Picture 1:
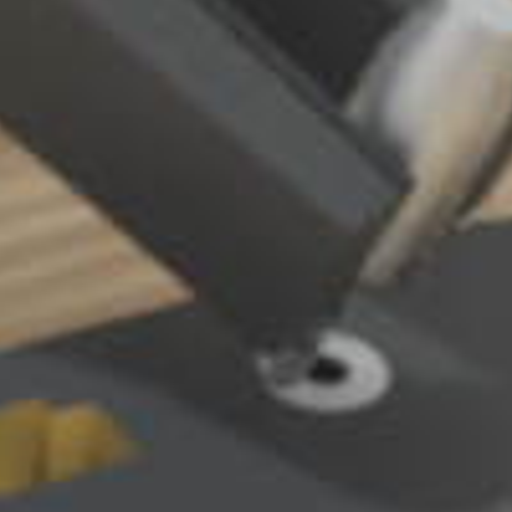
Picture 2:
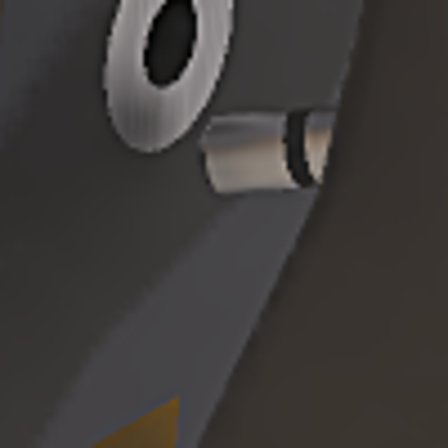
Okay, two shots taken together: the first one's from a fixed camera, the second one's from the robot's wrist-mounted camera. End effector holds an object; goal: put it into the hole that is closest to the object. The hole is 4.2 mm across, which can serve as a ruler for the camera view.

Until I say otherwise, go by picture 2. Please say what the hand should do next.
Swing the object's rear end 19° toward the bottom of the picture and 4° nearer to the camera, pivoting on its tip. Move the object 4.4 mm toward the top of the picture and 3.1 mm nearer to the camera. Then slide it straight in.
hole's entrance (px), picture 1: (322, 370)
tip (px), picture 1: (275, 379)
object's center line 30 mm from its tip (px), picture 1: (453, 67)
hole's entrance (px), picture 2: (170, 41)
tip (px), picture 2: (210, 156)
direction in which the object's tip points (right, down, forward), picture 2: [-0.97, 0.09, 0.21]
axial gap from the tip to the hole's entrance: 1.7 mm
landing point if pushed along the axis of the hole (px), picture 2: (177, 147)
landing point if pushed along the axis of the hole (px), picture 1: (273, 397)
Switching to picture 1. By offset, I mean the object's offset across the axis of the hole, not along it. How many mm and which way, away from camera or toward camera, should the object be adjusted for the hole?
4.2 mm away from the camera.
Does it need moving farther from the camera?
Yes.
